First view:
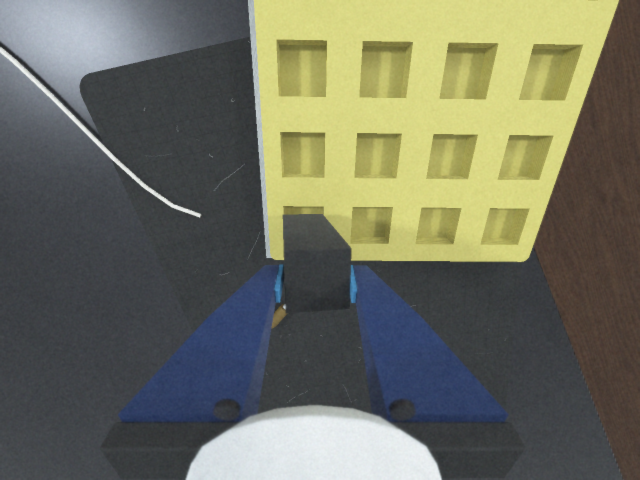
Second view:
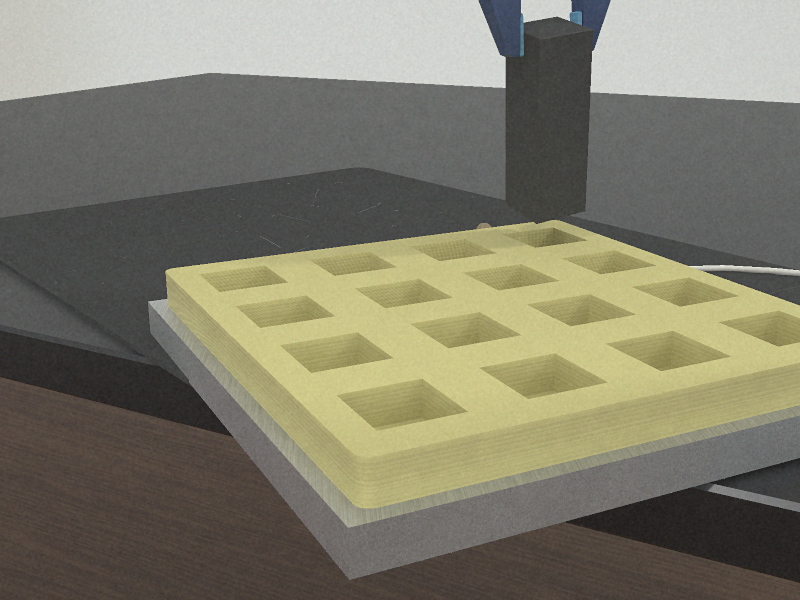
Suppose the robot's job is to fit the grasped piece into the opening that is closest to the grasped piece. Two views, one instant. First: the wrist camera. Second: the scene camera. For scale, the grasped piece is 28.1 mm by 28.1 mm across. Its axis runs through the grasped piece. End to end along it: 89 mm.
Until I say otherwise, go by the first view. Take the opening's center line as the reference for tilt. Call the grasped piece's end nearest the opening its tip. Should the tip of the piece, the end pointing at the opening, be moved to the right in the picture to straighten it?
Yes
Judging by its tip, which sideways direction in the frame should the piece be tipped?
Right
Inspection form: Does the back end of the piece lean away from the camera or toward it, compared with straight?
The back end leans 10.1° toward the camera.
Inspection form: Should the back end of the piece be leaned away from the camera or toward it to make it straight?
The back end should be leaned 10.1° away from the camera.
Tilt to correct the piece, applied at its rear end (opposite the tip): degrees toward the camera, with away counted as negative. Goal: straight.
-10.1°
